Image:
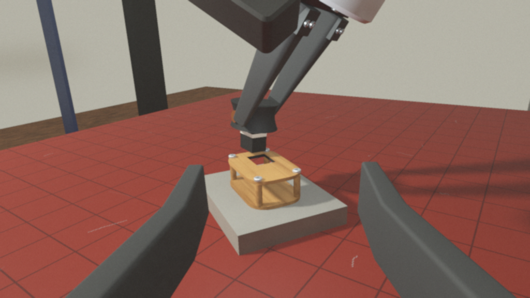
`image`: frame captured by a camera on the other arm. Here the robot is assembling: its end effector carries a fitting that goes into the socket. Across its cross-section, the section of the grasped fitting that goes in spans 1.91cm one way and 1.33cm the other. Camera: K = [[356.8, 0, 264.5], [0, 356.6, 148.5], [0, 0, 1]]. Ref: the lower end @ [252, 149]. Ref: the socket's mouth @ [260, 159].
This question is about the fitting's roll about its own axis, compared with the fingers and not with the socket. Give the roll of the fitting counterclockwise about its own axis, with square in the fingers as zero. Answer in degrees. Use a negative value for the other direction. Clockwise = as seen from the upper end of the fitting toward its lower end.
-26.2

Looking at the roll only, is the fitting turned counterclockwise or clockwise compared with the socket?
Counterclockwise

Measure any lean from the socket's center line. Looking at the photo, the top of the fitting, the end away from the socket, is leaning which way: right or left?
right

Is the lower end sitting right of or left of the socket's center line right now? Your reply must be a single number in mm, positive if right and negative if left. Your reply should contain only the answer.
-6.1

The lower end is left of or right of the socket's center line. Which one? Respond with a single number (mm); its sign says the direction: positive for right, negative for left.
-6.1

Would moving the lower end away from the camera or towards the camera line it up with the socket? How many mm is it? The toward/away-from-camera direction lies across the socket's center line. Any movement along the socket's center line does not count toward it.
Can't tell exactly from this view: probably between 17.0 mm towards and 7.0 mm towards. A closer look or another angle would help.

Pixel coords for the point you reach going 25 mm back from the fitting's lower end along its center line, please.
[253, 119]

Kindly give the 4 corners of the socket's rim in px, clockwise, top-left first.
[246, 157], [264, 153], [275, 161], [257, 165]

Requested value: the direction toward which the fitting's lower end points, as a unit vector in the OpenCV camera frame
[-0.04, 0.95, 0.30]

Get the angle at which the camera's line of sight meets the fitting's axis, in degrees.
72.8 degrees

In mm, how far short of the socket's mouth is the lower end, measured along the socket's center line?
4.4 mm

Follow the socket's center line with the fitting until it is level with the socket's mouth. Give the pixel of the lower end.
[253, 154]

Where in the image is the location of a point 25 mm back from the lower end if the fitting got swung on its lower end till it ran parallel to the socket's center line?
[251, 119]
